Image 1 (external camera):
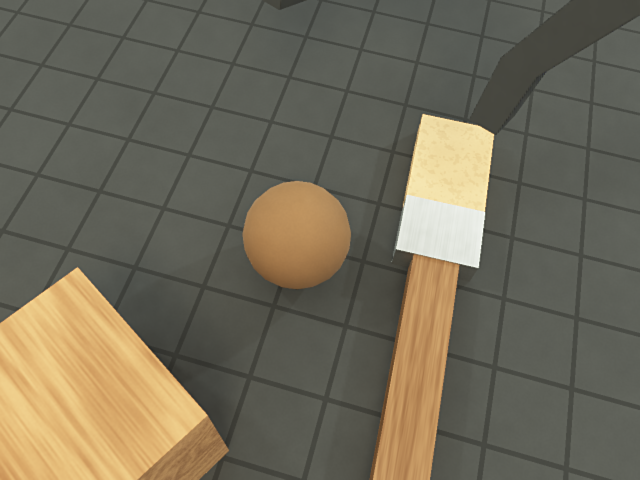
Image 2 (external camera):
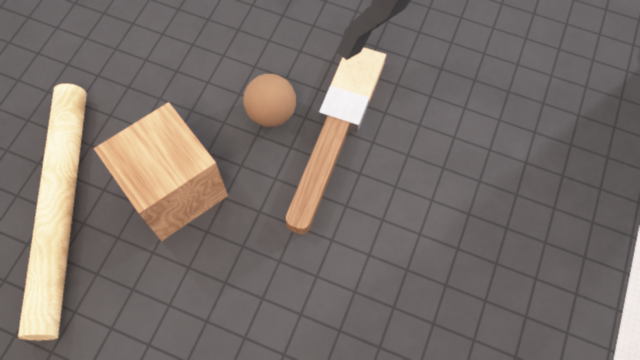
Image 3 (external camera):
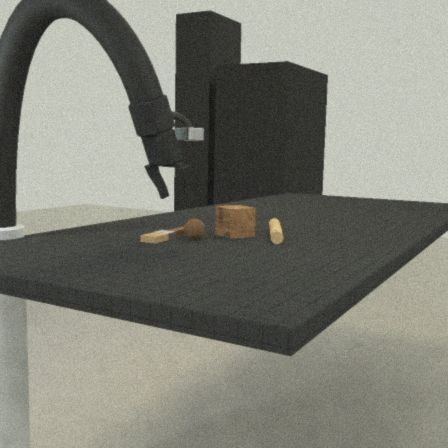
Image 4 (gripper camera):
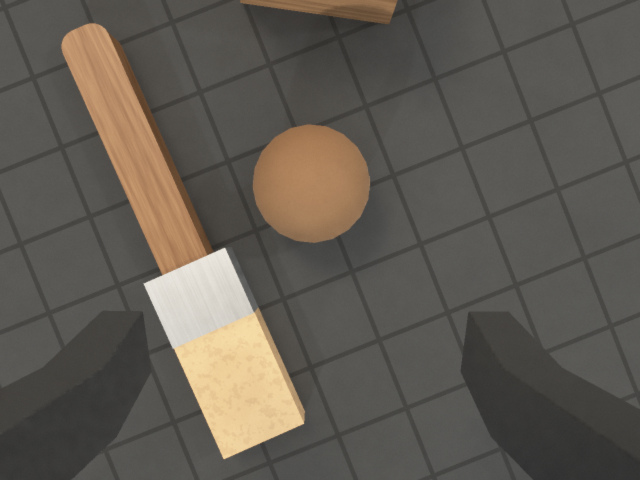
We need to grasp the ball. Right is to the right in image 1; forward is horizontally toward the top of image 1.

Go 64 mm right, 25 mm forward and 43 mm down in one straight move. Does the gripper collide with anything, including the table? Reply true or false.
false
